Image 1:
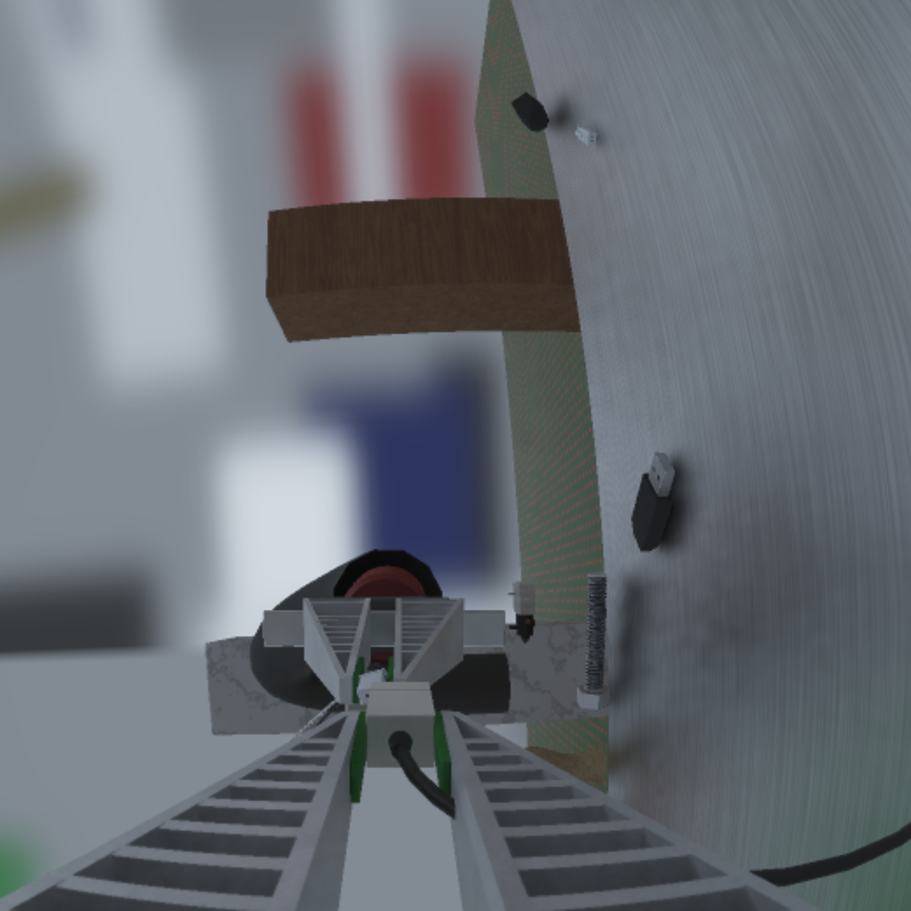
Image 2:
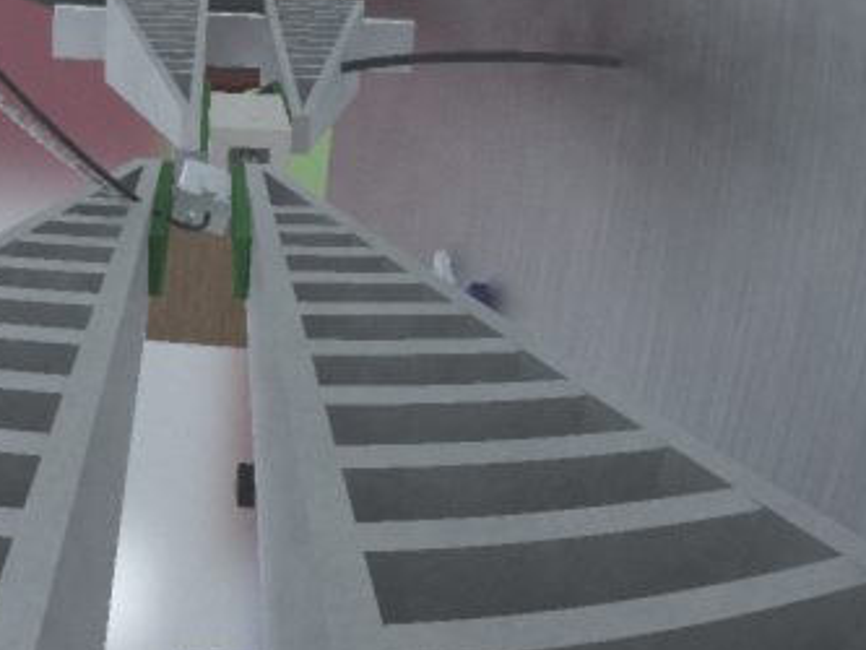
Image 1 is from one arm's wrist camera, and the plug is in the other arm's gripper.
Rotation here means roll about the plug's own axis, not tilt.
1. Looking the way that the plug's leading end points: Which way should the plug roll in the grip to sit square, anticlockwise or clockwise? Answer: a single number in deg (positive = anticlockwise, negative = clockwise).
+16
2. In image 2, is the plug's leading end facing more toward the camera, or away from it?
away
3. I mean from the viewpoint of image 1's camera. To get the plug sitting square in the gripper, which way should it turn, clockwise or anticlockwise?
clockwise
